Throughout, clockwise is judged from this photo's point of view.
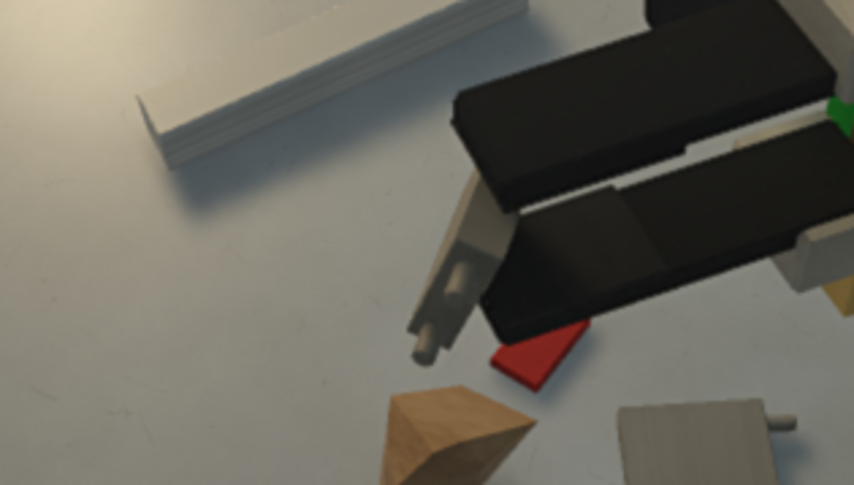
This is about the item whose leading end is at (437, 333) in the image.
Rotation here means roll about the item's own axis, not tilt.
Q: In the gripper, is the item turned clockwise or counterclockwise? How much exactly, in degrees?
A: 17.7° clockwise
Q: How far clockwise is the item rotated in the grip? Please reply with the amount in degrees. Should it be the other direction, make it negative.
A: 17.7
